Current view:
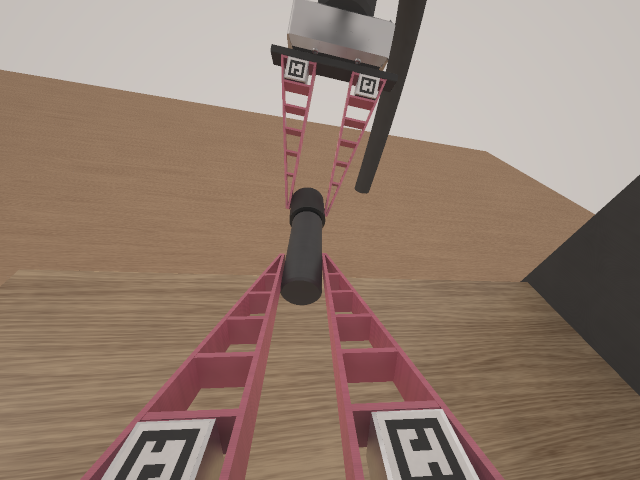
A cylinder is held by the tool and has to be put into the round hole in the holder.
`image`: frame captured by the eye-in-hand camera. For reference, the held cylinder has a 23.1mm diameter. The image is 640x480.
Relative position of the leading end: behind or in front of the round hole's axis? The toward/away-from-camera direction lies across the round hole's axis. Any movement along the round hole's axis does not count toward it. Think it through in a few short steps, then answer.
Leading end at [307, 223], round hole at [307, 221]
Gap along the axis ≈ 4.9 mm
Pushed straight in, it lands at [307, 219]
Its miss has a component of 1.9 px toward the viewer
Scale that way ≈ 1.01 px/mm
Offset = 1.9 / 1.01 = 1.9 mm
So: In front
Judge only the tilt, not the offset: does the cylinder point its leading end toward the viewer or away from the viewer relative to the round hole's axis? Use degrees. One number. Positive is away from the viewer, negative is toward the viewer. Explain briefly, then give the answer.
Leading end at [307, 223]
50 mm back along its center line: [303, 268]
If it were straight, that would be at [307, 272]
The difference has a component of 3.7 px toward the viewer
At about 1.09 px/mm, that's 3.7 / 1.09 = 3.4 mm
Its tail end leans asin(3.4 / 50) = 4° that way, so its leading end points away from the viewer
So: 4
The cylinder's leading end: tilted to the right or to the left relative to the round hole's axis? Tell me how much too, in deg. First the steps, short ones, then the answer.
Leading end at [307, 223]
50 mm back along its center line: [303, 268]
If it were straight, that would be at [307, 272]
The difference has a component of 4.3 px to the left
At about 1.63 px/mm, that's 4.3 / 1.63 = 2.6 mm
Its tail end leans asin(2.6 / 50) = 3° that way, so its leading end points to the right
So: Right, 3°
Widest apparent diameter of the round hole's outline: 29 px
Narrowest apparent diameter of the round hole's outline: 23 px
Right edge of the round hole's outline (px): [321, 221]
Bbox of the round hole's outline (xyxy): [292, 209, 321, 232]
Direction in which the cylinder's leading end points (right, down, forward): [0.01, -0.60, 0.80]
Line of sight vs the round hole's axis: 37°
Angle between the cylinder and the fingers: 17°
